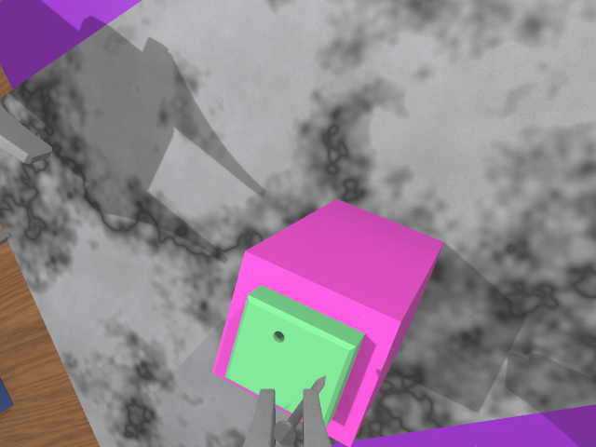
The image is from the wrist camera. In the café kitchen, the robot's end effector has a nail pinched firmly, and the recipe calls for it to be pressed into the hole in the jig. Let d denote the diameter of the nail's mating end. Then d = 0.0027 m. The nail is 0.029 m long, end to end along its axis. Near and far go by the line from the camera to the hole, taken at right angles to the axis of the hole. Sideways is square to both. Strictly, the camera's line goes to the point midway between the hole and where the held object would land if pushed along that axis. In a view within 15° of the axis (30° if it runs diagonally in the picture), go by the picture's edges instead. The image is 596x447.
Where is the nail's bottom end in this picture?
(325, 376)
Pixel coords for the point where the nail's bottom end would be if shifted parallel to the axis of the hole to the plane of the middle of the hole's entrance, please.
(338, 357)
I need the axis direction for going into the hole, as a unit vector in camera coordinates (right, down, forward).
[0.38, -0.22, 0.90]
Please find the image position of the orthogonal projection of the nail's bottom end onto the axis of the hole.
(261, 353)
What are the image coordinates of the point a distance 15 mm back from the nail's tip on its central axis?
(305, 403)
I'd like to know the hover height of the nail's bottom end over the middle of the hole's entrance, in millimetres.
12
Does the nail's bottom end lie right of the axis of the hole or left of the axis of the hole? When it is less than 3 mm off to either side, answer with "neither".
Right
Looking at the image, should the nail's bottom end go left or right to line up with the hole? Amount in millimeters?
18 mm left
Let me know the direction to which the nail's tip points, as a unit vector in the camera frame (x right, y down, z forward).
[0.38, -0.22, 0.90]
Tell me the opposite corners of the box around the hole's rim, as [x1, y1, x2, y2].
[273, 331, 284, 342]
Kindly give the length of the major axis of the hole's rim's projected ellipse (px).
12
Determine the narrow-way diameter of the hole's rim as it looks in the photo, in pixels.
10
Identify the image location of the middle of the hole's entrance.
(278, 336)
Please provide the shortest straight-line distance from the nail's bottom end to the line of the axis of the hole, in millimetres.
20
